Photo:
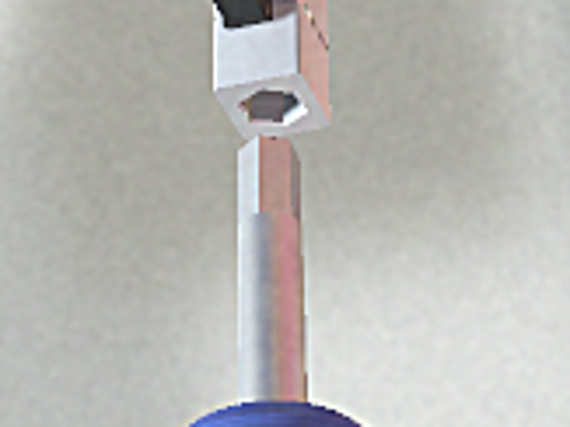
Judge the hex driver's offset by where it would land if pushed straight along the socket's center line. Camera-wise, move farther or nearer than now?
Farther
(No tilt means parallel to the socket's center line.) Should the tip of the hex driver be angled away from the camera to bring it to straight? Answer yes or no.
no
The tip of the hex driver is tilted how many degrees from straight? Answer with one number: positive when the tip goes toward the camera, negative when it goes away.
-7°
